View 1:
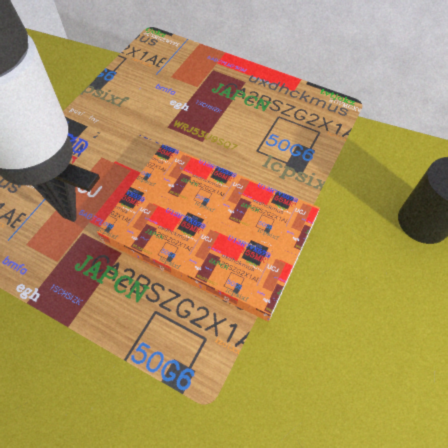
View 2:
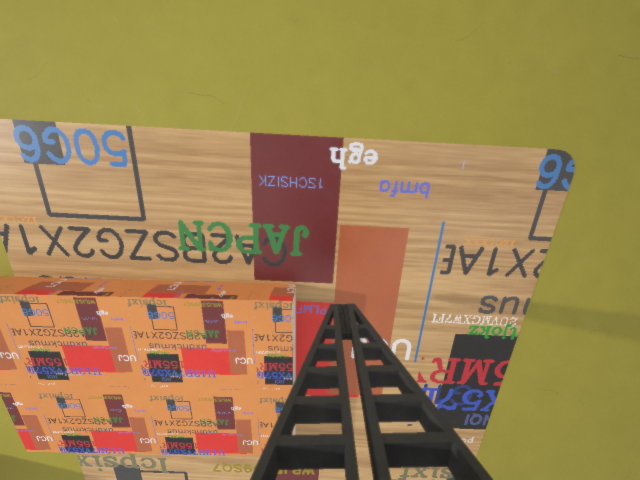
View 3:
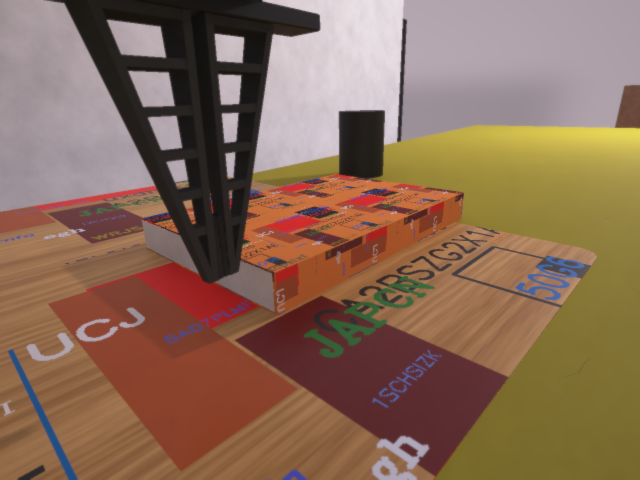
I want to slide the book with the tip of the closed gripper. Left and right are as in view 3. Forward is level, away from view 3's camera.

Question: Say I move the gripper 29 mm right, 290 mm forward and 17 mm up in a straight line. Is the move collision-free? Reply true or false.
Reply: true
